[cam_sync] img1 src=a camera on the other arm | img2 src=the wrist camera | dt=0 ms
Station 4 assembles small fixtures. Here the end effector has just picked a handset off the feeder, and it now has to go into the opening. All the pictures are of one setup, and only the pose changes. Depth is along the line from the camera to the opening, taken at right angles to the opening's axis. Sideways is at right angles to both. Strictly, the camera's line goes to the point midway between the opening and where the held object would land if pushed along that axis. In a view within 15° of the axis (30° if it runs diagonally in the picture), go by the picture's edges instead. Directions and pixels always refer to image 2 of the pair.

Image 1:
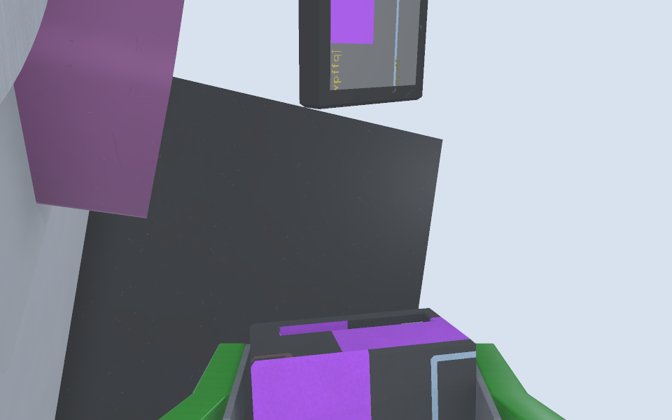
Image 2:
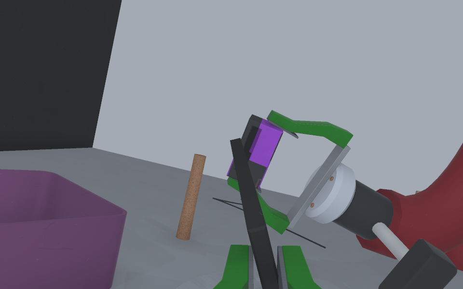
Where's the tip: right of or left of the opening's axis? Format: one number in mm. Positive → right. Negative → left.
0.8
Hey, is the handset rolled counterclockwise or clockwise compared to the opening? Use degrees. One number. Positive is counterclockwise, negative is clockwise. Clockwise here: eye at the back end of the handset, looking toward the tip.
34
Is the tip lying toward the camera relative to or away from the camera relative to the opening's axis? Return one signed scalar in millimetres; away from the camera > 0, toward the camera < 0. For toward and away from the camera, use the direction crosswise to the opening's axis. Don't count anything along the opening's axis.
-5.3

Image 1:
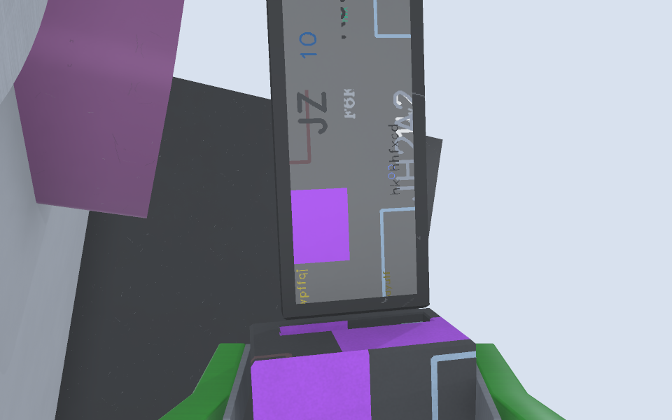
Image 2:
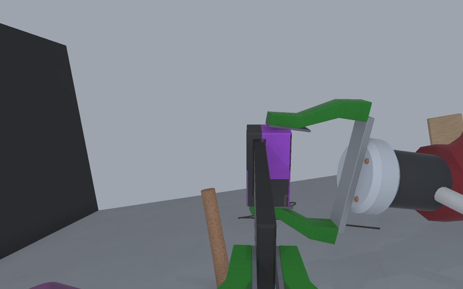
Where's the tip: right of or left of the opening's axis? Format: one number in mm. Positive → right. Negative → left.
0.0
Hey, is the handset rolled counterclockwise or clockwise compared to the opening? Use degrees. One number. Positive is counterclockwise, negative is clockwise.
0
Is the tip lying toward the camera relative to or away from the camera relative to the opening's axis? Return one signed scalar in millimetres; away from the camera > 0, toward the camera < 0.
0.0

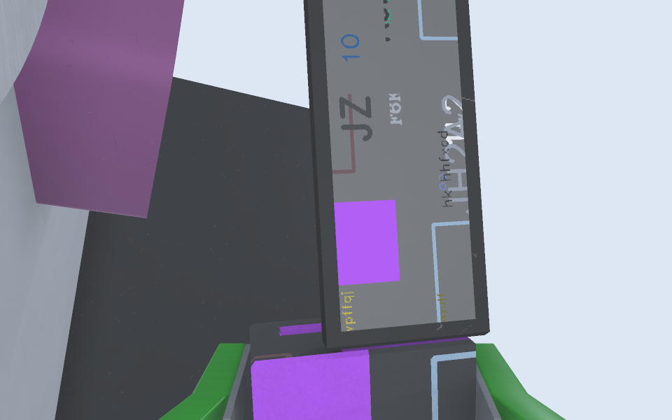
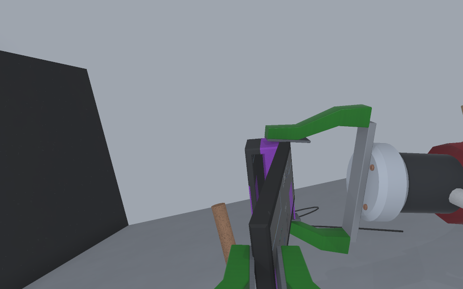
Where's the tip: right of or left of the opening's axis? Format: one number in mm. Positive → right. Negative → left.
20.5
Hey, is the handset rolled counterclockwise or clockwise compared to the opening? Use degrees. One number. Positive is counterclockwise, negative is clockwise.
0
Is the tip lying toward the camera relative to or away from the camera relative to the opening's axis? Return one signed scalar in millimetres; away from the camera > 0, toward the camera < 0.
-11.4
